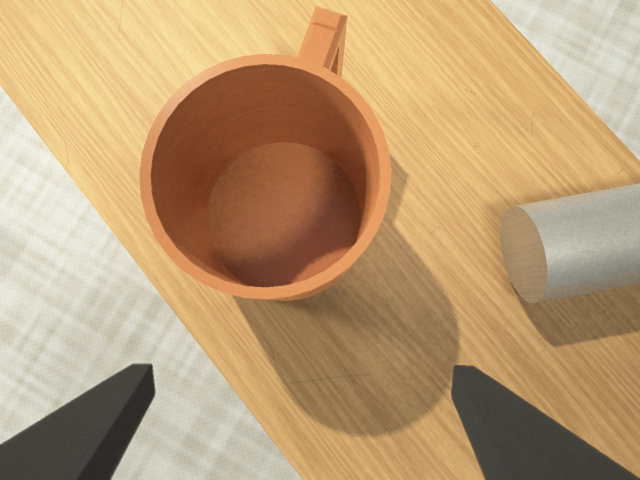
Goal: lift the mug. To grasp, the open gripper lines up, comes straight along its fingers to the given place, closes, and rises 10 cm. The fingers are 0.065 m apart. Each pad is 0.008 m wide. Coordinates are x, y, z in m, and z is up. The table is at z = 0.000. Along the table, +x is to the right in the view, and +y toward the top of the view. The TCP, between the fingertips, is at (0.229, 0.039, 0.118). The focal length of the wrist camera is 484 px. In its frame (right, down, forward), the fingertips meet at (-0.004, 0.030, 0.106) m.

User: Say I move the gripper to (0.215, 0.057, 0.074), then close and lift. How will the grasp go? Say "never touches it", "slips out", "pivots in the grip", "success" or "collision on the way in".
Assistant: slips out
